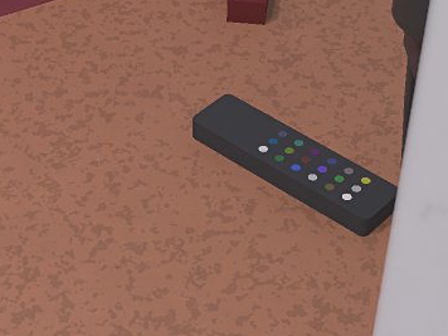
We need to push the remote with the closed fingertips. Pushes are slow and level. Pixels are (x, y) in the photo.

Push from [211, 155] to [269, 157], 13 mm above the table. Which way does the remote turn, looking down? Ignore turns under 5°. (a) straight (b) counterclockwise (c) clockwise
c
